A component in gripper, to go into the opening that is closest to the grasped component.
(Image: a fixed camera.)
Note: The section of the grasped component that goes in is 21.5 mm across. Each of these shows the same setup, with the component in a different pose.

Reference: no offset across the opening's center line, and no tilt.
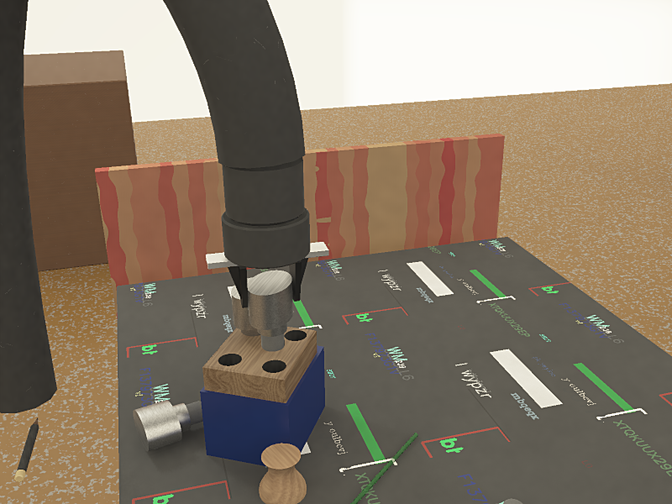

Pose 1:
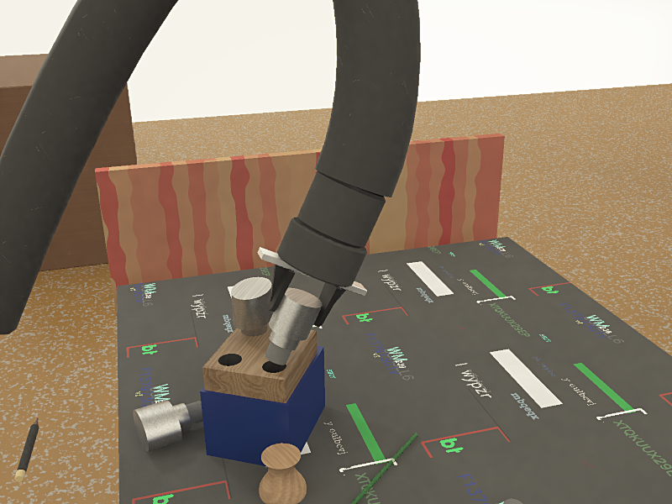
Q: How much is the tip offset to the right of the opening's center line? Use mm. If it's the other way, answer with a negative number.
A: +1.3

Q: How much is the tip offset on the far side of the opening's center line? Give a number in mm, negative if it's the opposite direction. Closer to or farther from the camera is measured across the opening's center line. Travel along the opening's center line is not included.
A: +1.2

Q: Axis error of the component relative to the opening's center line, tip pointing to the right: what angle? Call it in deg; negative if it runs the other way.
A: -26
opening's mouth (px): (274, 366)
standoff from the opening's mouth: 6.7 mm
